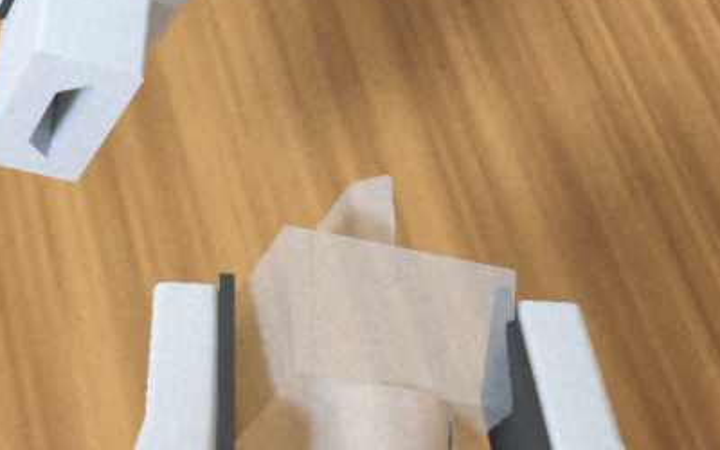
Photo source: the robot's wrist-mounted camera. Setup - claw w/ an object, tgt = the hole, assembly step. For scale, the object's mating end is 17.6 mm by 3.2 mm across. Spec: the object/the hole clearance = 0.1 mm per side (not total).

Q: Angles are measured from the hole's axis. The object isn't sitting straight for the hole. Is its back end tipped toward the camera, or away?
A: Toward
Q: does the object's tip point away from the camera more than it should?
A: yes
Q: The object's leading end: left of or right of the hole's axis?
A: Right
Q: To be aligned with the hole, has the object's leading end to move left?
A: Yes
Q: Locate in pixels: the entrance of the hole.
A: (56, 121)
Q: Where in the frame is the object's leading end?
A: (344, 212)
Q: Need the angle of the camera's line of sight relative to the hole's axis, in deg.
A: 61.5
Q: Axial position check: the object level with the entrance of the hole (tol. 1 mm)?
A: No
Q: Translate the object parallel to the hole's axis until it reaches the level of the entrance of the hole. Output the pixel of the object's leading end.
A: (344, 142)
